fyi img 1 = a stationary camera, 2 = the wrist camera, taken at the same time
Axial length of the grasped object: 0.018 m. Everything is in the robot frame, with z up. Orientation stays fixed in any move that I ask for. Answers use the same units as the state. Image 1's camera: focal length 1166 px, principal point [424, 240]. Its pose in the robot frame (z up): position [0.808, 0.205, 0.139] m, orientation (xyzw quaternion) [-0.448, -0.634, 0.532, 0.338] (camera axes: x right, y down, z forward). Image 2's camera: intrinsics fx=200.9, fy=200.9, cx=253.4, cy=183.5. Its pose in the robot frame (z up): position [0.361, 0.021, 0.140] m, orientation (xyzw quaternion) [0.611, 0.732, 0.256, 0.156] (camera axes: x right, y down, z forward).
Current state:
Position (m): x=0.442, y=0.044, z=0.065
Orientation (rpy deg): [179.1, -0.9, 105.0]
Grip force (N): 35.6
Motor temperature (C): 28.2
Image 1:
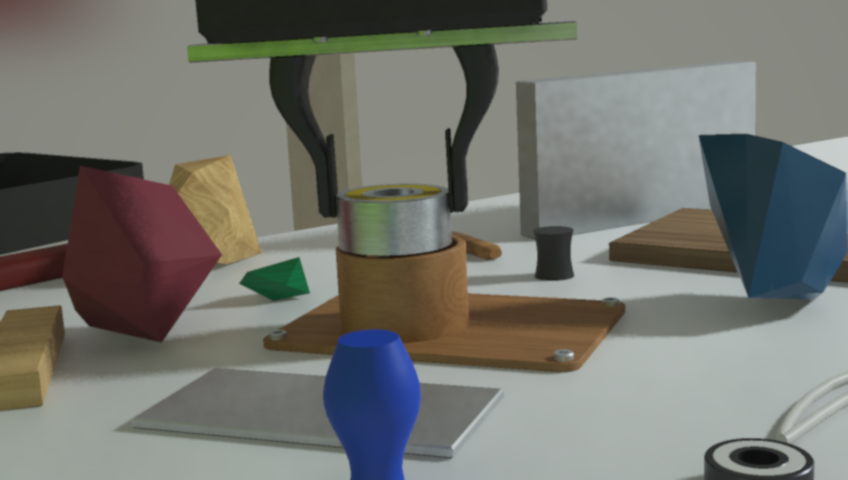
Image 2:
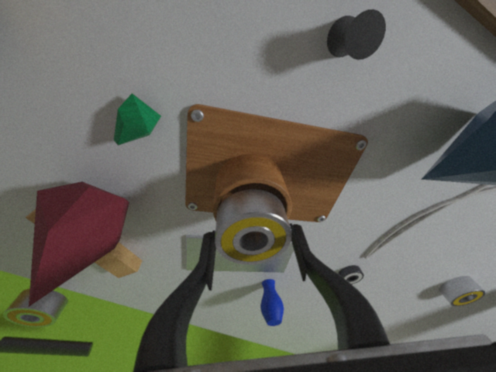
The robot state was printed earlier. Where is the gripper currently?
x=0.442, y=0.044, z=0.065
